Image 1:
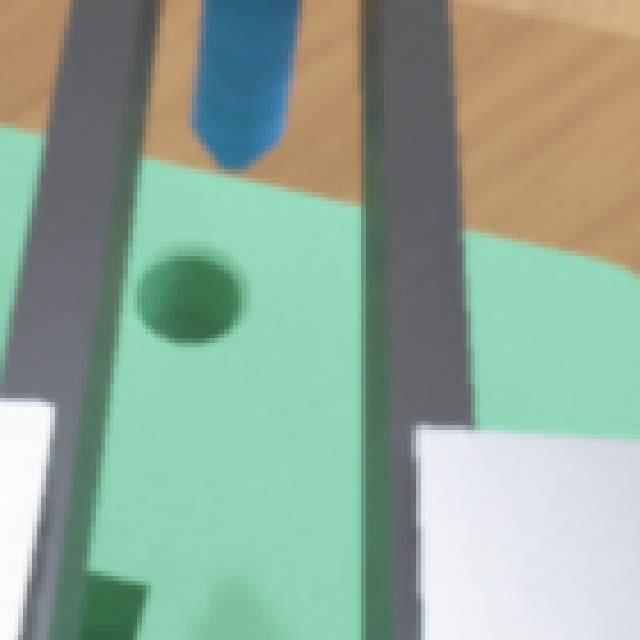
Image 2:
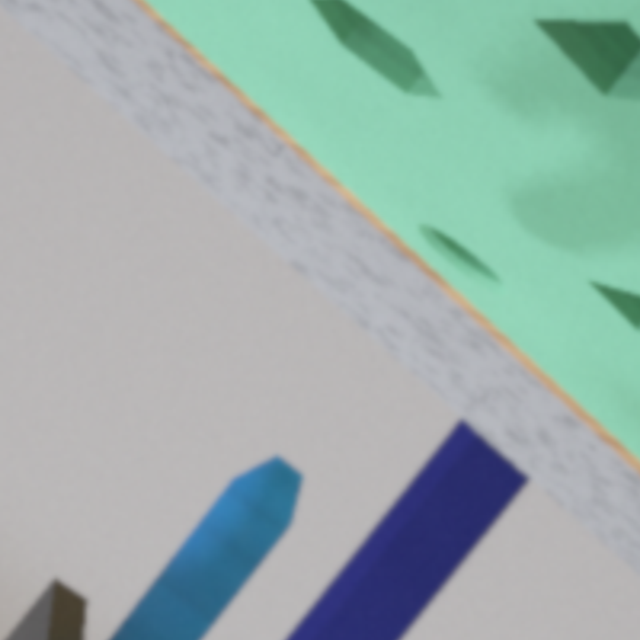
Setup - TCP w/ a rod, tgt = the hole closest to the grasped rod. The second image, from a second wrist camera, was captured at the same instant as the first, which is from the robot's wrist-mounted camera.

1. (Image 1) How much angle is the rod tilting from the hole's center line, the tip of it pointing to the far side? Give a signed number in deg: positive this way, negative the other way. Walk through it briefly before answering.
If it were straight, the rod would be seen about 38° from end-on
It's seen about 37° from end-on
Its rear end leans 38 - 37 = 1° to the near side, so its tip points to the far side
Answer: 1
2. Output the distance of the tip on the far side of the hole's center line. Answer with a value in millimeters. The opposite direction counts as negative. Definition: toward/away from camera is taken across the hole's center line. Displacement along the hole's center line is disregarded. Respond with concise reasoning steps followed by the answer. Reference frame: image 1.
Image 1: tip at (233, 155), hole at (188, 294)
Image 2: tip at (290, 465), hole at (462, 259)
Let g be the gap along the axis, d the offset away from image 1's camera, and s the offset to the right in image 1
s ≈ 2.6 mm
In image 1 it looks 12.1 mm out along the axis: 0.56 g + 0.83 d - 0.01 s = 12.1
In image 2 it looks 27.1 mm out along the axis: 0.98 g + 0.17 d - 0.06 s = 27.1
Solving: g = 28.6 mm, d = -4.7 mm
Answer: -4.7
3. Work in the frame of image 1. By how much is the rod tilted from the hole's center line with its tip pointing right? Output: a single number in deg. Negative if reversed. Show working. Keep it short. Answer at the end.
Tip at (233, 155)
20 mm back along its center line: (251, 5)
If it were straight, that would be at (252, 3)
The difference has a component of 0.2 px left
At about 12.45 px/mm, that's 0.2 / 12.45 = 0.0 mm
Its rear end leans asin(0.0 / 20) = 0° that way
Answer: 0
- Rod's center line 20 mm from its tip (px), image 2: (175, 613)
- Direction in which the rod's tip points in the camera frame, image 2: [0.61, -0.79, -0.11]
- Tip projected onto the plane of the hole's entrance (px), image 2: (461, 246)
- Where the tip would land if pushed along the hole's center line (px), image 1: (211, 339)
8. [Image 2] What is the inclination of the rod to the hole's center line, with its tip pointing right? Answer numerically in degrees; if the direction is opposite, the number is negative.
0
